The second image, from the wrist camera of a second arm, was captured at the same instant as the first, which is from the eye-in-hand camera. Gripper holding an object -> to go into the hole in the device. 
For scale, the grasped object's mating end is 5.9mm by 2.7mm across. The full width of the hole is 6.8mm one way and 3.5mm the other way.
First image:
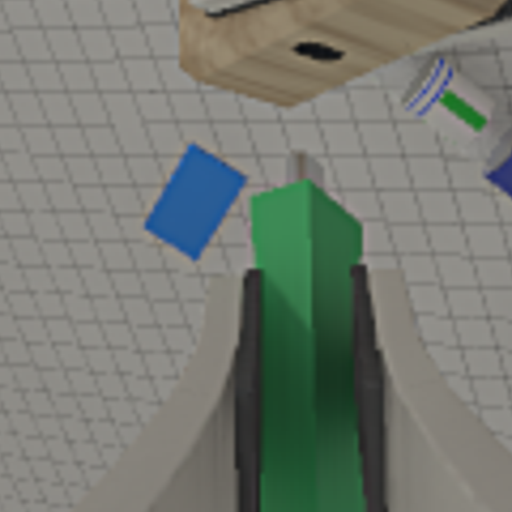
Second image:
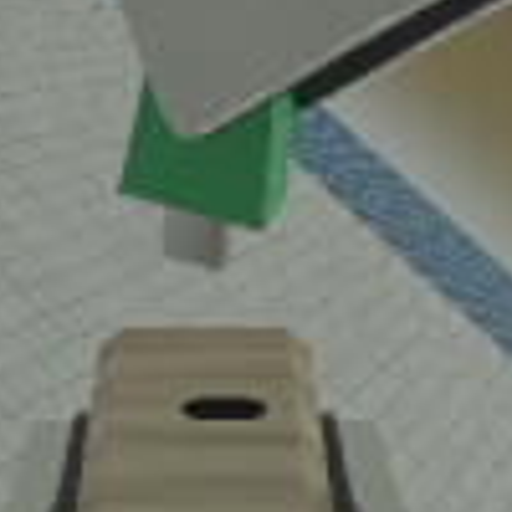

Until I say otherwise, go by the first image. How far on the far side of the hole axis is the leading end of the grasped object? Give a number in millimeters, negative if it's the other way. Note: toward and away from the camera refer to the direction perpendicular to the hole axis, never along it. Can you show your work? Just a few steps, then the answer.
The first image: tip at [305, 162], hole at [318, 51]
The second image: tip at [194, 256], hole at [223, 408]
Let g be the gap along the axis, d the offset away from the first image's camera, and s the offset to the right in the first image
s ≈ -2.2 mm
In the first image it looks 11.8 mm out along the axis: 0.92 g + 0.4 d = 11.8
In the second image it looks -2.5 mm across the axis (right is positive): -0.72 d - 0.69 s = -2.5
Solving: g = 10.4 mm, d = 5.6 mm
Final answer: 5.6
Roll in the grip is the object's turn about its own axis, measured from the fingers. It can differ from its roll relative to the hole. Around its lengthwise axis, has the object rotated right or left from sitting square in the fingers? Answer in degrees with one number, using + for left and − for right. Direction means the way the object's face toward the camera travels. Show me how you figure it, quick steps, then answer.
Across its tip, its midline runs from [294, 165] to [316, 159]
Square in the fingers, that would run from [293, 163] to [317, 162]
So it's rolled about 28° left
Final answer: 28
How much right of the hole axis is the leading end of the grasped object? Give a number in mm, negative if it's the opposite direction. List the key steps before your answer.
Tip at [305, 162], hole at [318, 51]
Gap along the axis ≈ 10.5 mm
Pushed straight in, it lands at [300, 72]
Its miss has a component of 19.4 px left
Scale that way ≈ 8.79 px/mm
Offset = 19.4 / 8.79 = 2.2 mm
Final answer: -2.2
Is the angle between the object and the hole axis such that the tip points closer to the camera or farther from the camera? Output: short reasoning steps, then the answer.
If it were straight, the object would be seen about 71° from end-on
It's seen about 62° from end-on
Its rear end leans 71 - 62 = 9° closer to the camera, so its tip points farther from the camera
Final answer: farther
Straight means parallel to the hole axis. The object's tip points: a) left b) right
b
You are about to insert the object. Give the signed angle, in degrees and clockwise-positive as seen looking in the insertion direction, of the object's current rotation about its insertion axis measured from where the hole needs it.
+18°
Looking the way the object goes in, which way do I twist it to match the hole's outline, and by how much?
Counterclockwise, 18°
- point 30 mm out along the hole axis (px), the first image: [337, 336]
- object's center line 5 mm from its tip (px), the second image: [202, 201]
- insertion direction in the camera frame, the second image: [0.00, 0.99, 0.16]
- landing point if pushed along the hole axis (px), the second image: [194, 375]
